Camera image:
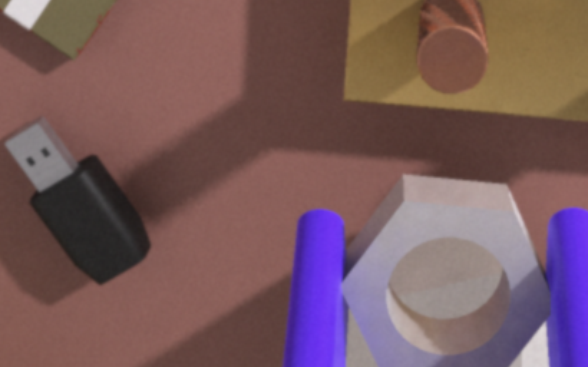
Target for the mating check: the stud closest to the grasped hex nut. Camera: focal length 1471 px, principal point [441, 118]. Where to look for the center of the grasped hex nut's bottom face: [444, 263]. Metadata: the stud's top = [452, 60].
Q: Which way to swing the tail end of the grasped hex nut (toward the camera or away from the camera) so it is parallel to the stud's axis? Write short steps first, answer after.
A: If it were straight, the grasped hex nut would be seen about 23° from end-on
It's seen about 19° from end-on
Its tail end leans 23 - 19 = 4° toward the camera, so its leading end points away from the camera
So: Away
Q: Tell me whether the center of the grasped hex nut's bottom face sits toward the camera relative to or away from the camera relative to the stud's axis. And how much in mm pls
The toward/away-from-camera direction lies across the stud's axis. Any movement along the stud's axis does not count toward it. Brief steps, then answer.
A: Leading end at [444, 263], stud at [452, 60]
Gap along the axis ≈ 83.6 mm
Pushed straight on, it lands at [444, 61]
Its miss has a component of 0.8 px away from the camera
Scale that way ≈ 5.95 px/mm
Offset = 0.8 / 5.95 = 0.1 mm
So: Away, 0.1 mm
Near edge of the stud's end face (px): [452, 26]
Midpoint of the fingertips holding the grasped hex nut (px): [446, 257]
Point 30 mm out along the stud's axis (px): [453, 115]
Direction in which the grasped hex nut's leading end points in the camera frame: [-0.04, -0.23, 0.97]
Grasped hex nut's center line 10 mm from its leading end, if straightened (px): [444, 302]
